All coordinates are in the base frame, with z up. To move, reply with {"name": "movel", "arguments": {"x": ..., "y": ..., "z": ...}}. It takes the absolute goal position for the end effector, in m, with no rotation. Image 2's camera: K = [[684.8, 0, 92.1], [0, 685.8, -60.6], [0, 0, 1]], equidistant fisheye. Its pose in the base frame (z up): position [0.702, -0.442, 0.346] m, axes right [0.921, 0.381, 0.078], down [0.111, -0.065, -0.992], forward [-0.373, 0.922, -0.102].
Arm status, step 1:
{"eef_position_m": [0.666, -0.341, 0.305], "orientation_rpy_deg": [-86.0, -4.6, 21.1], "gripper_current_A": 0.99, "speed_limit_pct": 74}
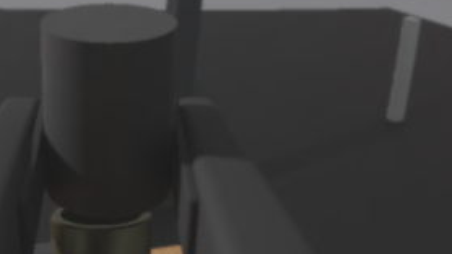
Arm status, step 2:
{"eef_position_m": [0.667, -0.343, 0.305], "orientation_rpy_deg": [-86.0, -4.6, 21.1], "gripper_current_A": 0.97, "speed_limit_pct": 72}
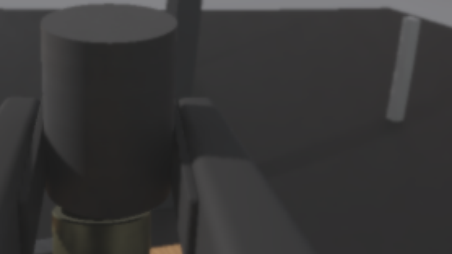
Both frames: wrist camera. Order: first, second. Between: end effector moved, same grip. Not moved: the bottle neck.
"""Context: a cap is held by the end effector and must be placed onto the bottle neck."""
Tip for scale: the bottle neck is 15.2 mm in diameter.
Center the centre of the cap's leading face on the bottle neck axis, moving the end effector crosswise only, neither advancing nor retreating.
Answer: {"name": "movel", "arguments": {"x": 0.665, "y": -0.342, "z": 0.305}}

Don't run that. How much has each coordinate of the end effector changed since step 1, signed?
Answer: [0.001, -0.002, 0.000]

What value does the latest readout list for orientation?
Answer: [-86.0, -4.6, 21.1]
